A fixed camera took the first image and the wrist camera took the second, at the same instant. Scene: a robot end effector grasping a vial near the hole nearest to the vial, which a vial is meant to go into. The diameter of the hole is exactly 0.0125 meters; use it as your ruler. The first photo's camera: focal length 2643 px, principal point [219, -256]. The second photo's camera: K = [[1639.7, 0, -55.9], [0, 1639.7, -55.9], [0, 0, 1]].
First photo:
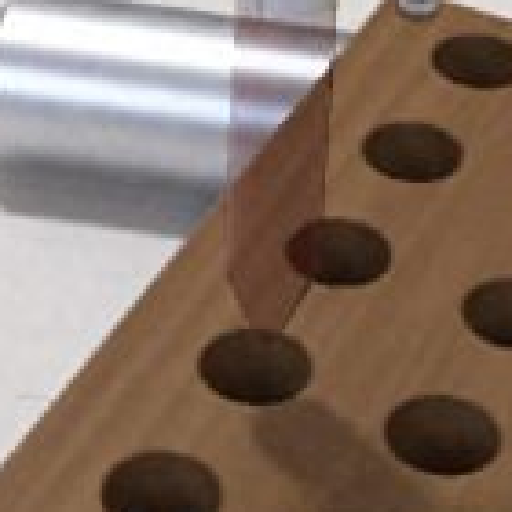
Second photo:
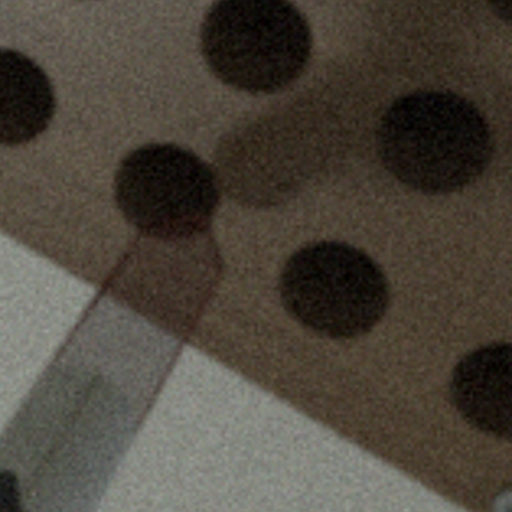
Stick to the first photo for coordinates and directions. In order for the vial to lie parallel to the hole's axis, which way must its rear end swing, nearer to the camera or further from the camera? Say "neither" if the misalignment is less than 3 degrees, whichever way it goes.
nearer
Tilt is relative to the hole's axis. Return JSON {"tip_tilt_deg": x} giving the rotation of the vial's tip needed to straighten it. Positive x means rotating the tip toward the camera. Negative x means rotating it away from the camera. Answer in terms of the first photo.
{"tip_tilt_deg": -4}
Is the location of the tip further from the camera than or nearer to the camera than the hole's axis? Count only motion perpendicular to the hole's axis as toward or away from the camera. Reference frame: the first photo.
nearer
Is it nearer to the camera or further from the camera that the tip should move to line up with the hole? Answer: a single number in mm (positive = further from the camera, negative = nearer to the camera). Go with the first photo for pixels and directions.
5
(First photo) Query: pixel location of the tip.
[266, 336]
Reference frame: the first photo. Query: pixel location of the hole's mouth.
[255, 364]
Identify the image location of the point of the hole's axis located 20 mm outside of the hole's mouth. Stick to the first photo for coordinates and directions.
[263, 219]
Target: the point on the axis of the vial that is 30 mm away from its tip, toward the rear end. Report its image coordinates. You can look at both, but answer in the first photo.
[281, 94]
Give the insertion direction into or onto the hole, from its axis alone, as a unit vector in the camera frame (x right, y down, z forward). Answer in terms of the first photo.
[-0.04, 0.88, 0.47]
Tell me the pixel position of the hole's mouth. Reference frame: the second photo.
[165, 192]
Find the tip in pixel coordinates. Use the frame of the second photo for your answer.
[198, 224]
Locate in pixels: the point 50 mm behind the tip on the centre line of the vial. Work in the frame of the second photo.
[50, 467]
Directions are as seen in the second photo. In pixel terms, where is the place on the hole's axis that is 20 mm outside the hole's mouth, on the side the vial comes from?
[129, 269]
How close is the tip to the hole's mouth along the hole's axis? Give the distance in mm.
9 mm
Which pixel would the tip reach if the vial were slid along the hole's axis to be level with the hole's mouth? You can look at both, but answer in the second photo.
[211, 192]
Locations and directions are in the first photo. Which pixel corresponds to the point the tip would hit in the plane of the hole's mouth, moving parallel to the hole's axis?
[262, 398]
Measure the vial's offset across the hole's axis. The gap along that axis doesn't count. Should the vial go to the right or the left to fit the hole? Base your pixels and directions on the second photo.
It should go to the left.
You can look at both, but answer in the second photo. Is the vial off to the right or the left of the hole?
It's off to the right.
